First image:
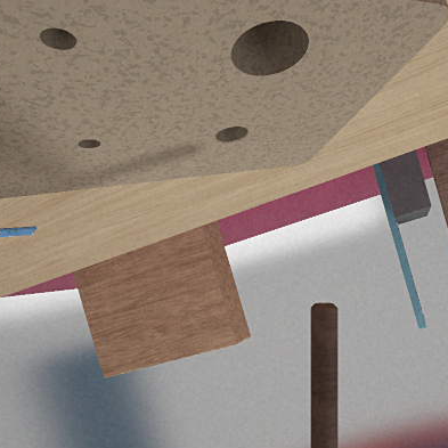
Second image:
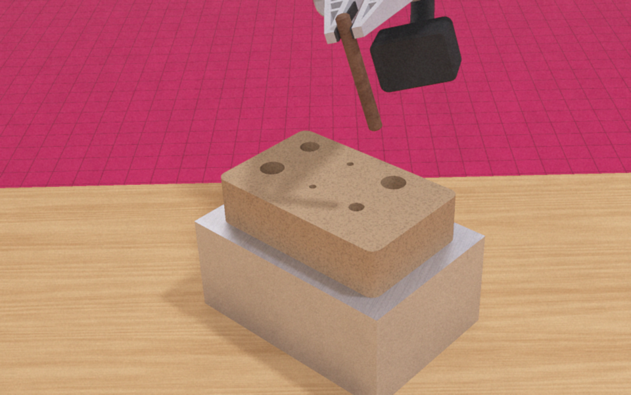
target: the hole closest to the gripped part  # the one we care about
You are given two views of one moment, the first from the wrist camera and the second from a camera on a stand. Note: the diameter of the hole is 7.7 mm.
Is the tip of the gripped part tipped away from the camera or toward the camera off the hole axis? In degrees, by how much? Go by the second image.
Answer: toward, 4°

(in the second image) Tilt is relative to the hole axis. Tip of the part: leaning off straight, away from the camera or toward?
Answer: Toward

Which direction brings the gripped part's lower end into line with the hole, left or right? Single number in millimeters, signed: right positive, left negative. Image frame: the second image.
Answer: -9.6

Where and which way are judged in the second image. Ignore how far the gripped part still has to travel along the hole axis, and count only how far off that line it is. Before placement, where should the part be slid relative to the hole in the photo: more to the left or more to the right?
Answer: It should be slid more to the left.

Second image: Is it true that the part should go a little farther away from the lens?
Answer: Yes

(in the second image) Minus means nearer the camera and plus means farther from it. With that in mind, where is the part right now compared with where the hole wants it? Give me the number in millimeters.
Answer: -2.3 mm
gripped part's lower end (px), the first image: [324, 303]
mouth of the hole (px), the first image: [232, 135]
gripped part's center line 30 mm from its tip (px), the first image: [324, 429]
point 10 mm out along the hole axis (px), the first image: [243, 176]
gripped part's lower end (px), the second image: [376, 128]
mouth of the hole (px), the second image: [356, 206]
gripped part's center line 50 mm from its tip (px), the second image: [345, 27]
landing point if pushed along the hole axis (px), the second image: [376, 209]
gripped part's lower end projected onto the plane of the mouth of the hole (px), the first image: [272, 124]

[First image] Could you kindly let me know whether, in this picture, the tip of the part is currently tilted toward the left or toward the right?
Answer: The tip is tilted toward the right.

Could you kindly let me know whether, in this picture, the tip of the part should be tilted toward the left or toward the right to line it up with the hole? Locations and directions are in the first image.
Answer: The tip should be tilted toward the left.
